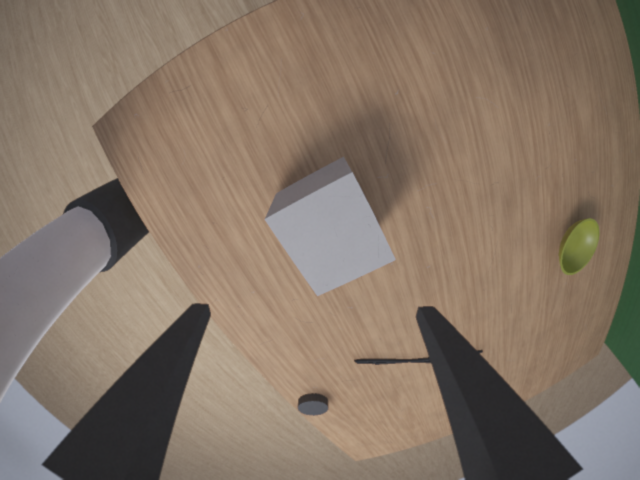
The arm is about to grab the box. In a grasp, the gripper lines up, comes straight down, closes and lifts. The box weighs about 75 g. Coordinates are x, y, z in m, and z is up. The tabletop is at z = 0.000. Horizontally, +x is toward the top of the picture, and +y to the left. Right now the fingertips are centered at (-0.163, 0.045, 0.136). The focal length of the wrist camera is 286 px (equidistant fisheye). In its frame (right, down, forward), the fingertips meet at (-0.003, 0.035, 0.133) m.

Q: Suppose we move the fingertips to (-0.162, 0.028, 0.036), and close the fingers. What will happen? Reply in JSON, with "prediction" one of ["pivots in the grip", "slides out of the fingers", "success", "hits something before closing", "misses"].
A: {"prediction": "success"}

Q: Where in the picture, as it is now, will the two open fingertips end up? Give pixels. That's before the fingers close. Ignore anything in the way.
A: (269, 226) and (398, 228)

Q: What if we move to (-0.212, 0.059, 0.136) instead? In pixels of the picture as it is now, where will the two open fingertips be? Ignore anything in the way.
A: (207, 368) and (377, 373)

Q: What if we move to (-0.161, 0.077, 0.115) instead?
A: (170, 279) and (349, 285)

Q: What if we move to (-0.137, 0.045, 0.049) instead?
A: (242, 201) and (385, 203)

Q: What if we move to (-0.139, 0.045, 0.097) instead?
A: (223, 231) and (403, 234)
